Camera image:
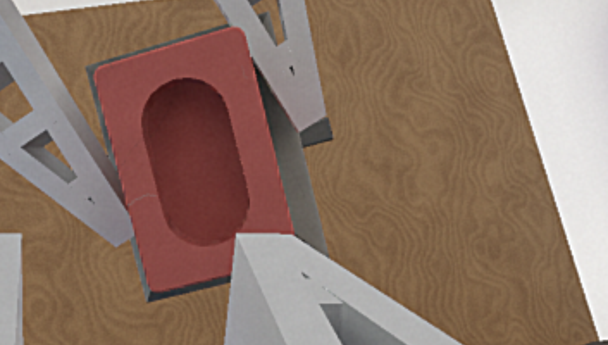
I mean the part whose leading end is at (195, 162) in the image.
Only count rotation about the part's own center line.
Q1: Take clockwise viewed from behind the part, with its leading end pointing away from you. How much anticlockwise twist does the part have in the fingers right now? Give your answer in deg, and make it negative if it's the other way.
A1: 18
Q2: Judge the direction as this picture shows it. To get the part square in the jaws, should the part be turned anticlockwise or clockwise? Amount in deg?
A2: Anticlockwise, 18 deg
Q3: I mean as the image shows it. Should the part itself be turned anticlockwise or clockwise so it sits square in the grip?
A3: Anticlockwise
